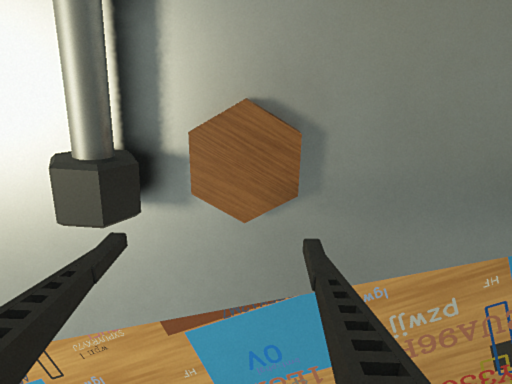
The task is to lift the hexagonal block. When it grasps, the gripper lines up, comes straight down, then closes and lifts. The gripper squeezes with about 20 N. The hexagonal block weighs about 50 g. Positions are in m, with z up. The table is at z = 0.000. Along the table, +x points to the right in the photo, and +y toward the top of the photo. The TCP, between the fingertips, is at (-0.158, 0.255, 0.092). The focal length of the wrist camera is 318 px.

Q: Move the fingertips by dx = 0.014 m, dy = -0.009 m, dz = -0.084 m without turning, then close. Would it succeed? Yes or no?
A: No

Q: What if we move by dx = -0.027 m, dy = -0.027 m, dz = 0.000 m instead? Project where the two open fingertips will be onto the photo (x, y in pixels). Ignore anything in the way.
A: (78, 289) and (242, 295)

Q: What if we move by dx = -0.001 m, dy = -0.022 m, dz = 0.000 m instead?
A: (132, 281) and (298, 286)

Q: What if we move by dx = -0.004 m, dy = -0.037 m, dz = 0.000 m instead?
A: (129, 308) and (290, 313)

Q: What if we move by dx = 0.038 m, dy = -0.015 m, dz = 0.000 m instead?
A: (213, 270) and (383, 275)
